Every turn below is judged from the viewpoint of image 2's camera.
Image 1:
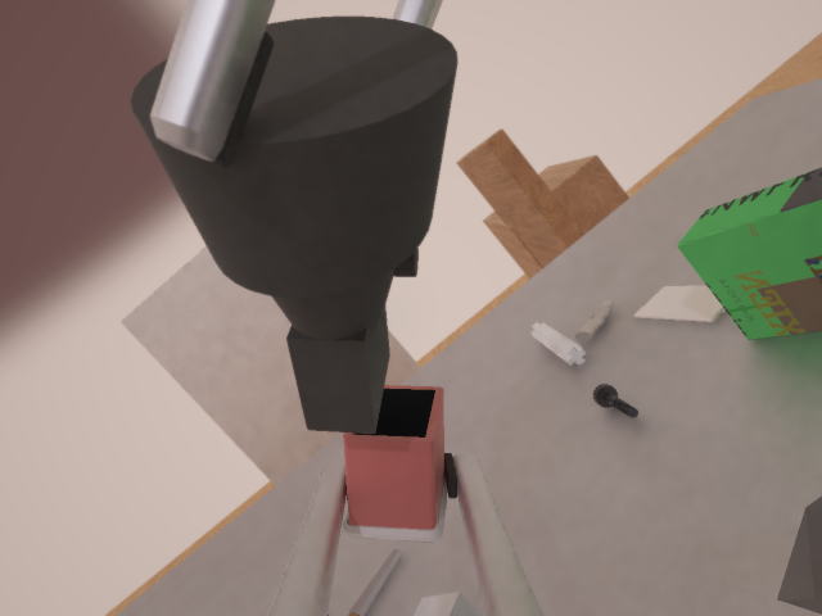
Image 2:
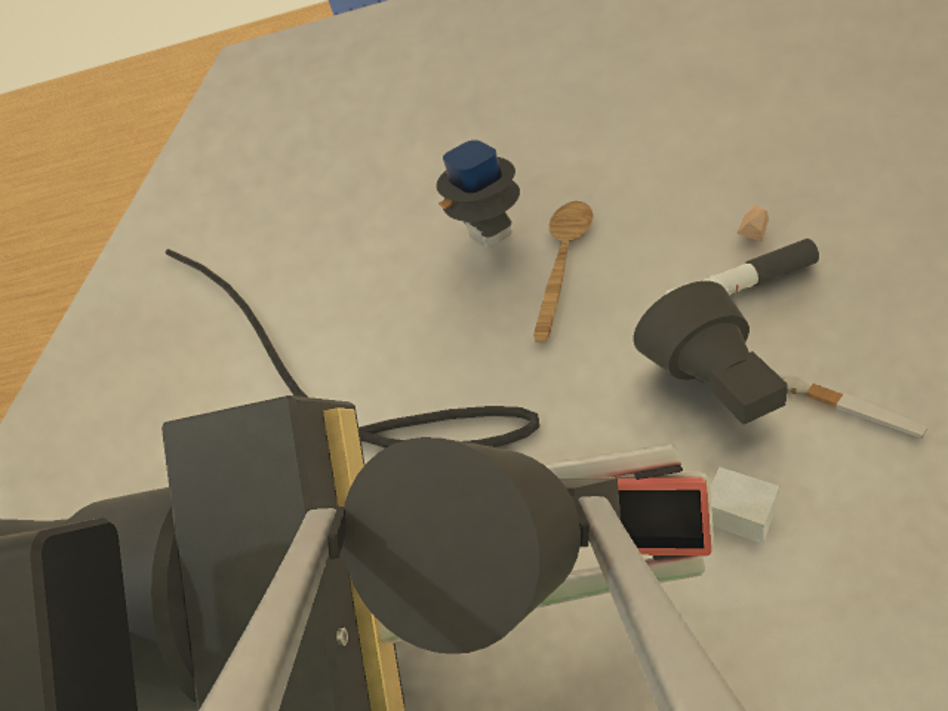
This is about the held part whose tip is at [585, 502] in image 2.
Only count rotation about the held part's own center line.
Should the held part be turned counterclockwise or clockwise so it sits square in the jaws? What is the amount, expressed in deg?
Clockwise, 1 deg
